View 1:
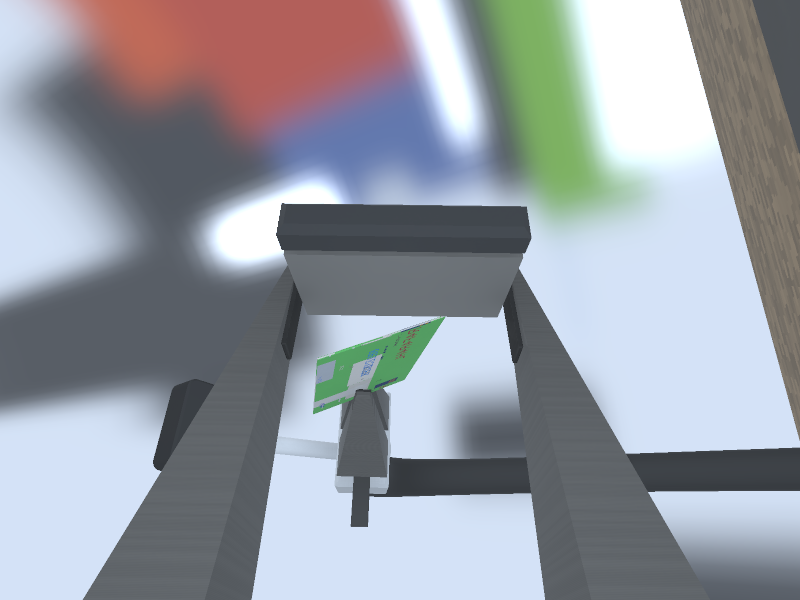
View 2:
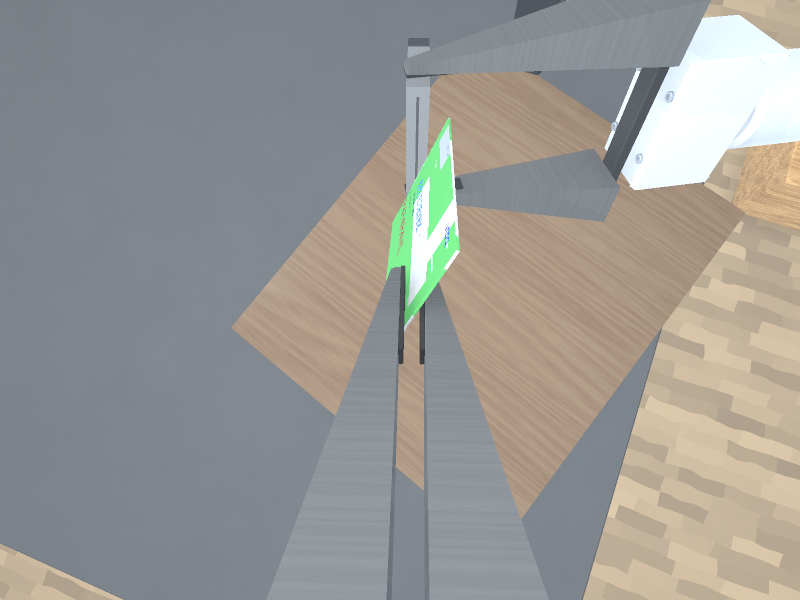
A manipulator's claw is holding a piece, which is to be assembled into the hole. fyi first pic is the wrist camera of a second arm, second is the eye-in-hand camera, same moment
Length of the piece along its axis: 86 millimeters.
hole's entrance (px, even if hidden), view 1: (402, 302)
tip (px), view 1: (384, 336)
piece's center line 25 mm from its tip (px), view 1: (375, 358)
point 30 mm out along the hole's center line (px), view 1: (402, 338)
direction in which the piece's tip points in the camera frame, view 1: [0.19, -0.45, -0.87]
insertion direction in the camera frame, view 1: [0.00, -0.48, -0.88]
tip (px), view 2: (418, 174)
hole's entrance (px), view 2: (416, 151)
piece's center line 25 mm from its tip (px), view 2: (417, 205)
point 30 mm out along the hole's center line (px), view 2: (415, 193)
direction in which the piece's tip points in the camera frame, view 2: [0.05, -0.69, 0.73]
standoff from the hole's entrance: 25.5 mm
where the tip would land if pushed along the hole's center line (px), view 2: (419, 139)
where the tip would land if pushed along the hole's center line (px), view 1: (382, 305)
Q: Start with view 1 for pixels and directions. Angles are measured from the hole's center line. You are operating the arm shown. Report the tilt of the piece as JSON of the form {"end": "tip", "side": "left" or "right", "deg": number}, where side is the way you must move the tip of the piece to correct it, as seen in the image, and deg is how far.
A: {"end": "tip", "side": "left", "deg": 11}
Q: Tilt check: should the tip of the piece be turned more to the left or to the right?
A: left
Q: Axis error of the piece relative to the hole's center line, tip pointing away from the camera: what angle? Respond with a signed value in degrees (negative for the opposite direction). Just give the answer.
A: -1
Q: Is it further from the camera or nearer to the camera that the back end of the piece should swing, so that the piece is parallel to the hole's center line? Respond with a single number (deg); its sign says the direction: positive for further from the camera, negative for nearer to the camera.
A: -1
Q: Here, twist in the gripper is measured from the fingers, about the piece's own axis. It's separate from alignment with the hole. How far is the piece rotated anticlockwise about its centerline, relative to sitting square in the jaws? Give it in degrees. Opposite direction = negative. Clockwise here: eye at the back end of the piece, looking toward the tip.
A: -25
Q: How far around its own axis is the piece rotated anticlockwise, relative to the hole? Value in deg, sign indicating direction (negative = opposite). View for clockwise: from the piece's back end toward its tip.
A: -25
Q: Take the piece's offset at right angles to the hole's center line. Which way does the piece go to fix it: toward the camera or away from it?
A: Away from the camera, 0.8 mm.
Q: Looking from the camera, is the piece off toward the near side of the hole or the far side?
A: Near side
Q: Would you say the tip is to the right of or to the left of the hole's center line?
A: left
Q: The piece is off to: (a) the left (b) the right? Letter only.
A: a
